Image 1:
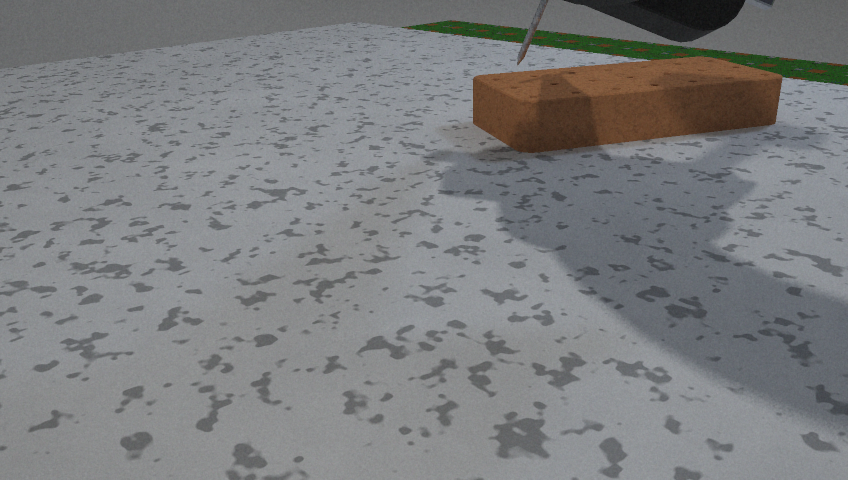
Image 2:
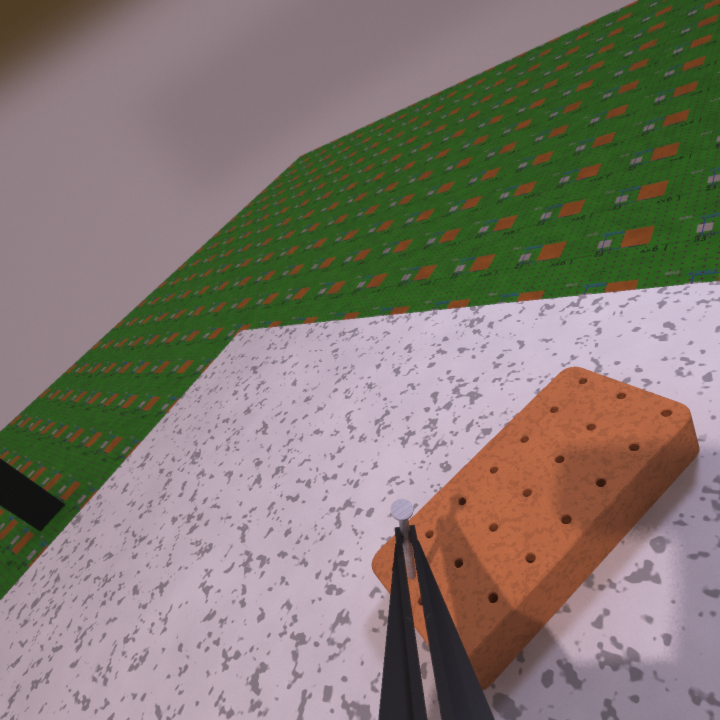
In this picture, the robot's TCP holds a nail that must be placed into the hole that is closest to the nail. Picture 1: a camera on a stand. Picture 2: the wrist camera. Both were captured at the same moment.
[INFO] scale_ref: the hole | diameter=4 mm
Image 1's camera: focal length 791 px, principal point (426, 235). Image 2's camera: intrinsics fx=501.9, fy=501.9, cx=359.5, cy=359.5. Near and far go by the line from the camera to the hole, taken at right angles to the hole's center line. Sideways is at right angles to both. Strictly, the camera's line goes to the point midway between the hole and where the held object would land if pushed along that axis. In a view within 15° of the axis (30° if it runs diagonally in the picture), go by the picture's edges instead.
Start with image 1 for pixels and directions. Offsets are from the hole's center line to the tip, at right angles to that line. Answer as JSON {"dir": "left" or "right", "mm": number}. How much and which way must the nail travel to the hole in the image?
{"dir": "left", "mm": 1.5}

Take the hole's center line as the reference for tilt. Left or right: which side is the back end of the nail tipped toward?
Right

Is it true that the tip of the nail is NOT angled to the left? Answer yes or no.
no

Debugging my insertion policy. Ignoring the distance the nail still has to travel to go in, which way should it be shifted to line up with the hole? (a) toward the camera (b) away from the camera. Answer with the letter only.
a

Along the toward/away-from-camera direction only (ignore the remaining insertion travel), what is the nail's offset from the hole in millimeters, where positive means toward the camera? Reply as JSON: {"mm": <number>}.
{"mm": -3.7}

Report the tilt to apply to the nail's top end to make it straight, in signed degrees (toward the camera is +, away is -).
-13.5°

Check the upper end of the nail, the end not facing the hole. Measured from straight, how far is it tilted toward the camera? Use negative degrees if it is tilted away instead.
13.5°

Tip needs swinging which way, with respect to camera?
Toward the camera.
